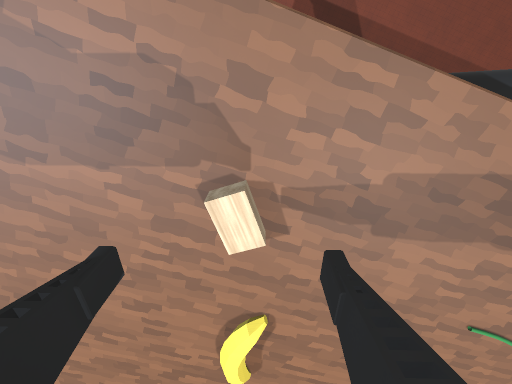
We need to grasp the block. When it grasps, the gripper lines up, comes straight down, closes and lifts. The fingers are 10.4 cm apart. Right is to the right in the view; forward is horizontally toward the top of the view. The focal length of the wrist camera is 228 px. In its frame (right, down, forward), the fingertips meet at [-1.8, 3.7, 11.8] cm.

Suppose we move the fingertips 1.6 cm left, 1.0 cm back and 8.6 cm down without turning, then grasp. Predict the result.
It's held firmly, and lifts cleanly.

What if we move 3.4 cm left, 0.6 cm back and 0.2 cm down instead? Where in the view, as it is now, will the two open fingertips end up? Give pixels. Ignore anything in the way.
[65, 265] and [255, 269]

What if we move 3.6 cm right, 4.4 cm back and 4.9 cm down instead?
[213, 261] and [345, 263]
